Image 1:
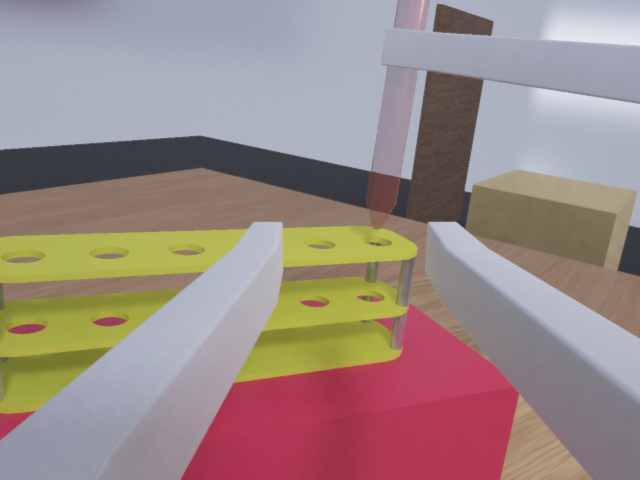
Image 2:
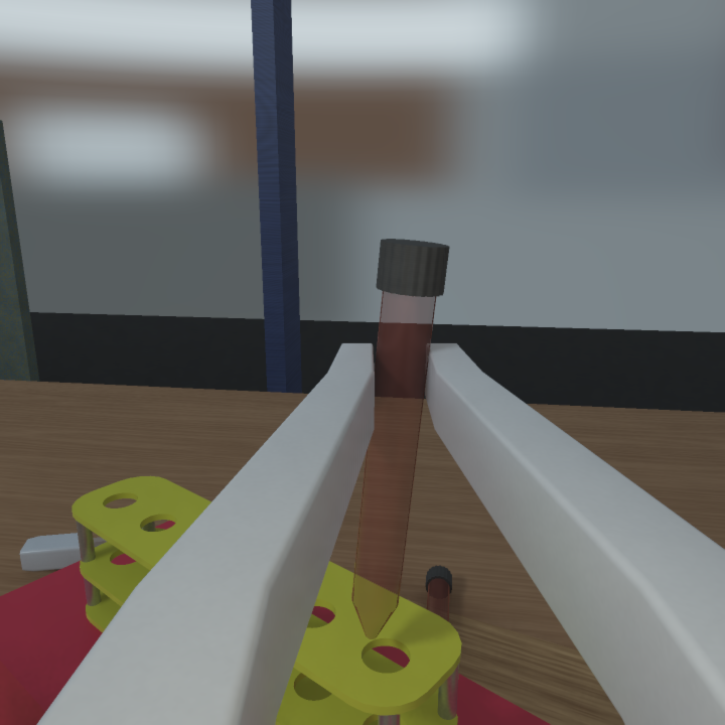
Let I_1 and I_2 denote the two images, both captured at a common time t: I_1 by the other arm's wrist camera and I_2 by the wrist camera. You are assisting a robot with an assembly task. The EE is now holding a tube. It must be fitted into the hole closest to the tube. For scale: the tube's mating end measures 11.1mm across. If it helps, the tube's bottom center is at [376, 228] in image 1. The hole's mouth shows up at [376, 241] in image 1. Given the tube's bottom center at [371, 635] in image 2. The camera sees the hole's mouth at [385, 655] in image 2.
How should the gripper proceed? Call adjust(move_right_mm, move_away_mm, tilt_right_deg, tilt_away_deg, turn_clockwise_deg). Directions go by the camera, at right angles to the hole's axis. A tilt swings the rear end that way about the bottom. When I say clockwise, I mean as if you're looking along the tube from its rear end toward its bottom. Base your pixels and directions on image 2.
adjust(3.6, 0.5, -5, 0, 0)

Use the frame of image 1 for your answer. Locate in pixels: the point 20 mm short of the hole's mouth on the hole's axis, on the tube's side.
[383, 191]

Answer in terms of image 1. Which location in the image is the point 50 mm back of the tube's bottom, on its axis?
[398, 94]

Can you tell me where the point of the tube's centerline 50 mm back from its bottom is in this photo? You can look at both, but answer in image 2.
[392, 443]

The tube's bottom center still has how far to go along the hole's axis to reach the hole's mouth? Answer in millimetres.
6.0 mm

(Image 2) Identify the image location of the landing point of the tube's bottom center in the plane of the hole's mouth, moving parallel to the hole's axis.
[371, 656]

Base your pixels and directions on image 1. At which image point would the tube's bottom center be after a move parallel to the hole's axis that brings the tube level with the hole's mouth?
[374, 243]

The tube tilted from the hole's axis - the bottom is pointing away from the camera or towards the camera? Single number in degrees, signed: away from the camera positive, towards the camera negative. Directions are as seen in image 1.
-5

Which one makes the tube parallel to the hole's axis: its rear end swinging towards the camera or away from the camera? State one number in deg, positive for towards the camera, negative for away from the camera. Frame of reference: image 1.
5
